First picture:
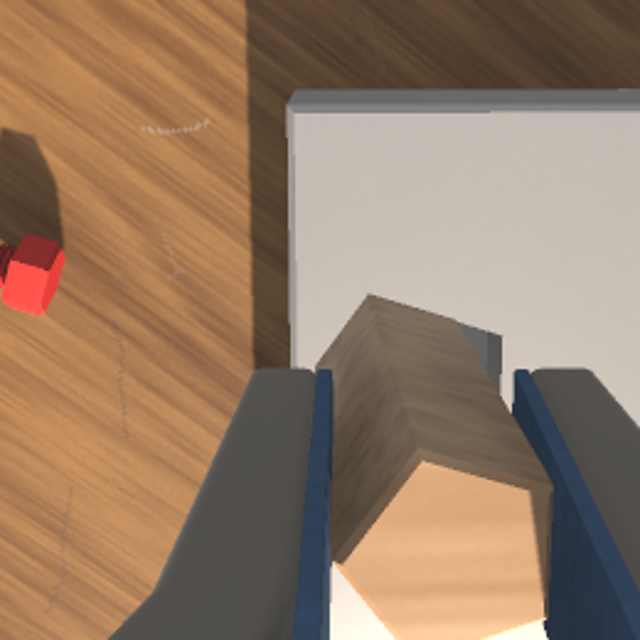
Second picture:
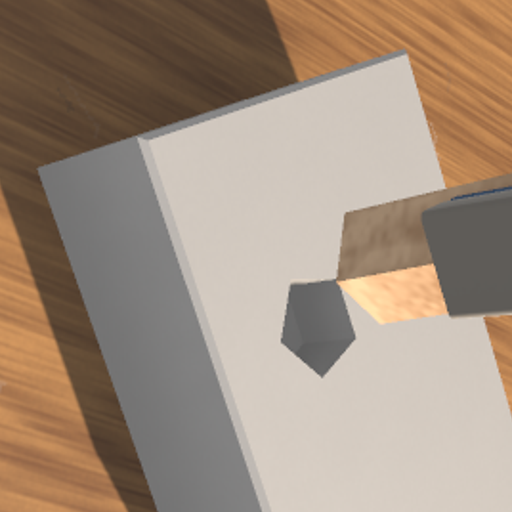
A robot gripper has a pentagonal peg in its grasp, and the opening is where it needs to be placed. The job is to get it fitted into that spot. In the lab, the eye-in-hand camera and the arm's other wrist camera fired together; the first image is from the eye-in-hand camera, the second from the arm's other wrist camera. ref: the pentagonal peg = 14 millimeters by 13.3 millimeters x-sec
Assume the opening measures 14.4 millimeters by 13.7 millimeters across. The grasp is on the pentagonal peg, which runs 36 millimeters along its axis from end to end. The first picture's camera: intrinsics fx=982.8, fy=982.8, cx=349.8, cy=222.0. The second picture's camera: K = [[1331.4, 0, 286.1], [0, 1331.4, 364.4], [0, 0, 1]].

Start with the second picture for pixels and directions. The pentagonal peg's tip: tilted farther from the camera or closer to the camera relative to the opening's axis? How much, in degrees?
2° closer
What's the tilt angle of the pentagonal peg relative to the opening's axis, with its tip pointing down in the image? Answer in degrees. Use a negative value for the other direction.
2
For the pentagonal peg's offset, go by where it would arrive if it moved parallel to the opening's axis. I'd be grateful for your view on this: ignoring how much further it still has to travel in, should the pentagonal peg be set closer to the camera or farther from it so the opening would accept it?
farther
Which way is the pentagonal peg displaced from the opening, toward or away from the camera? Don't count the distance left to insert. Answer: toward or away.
toward
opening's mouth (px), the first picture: [450, 371]
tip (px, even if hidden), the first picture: [391, 362]
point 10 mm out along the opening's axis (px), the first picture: [460, 404]
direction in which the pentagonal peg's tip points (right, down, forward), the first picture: [-0.06, -0.19, 0.98]
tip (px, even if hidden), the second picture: [371, 263]
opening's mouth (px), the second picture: [318, 323]
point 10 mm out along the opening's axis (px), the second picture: [370, 317]
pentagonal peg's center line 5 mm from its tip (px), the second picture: [402, 257]
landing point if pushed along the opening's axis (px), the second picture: [257, 281]
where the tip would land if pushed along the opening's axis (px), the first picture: [381, 300]
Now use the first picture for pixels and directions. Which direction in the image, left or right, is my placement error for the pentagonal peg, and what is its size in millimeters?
Left, 5.7 mm
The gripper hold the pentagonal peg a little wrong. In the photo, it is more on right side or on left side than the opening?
Left side
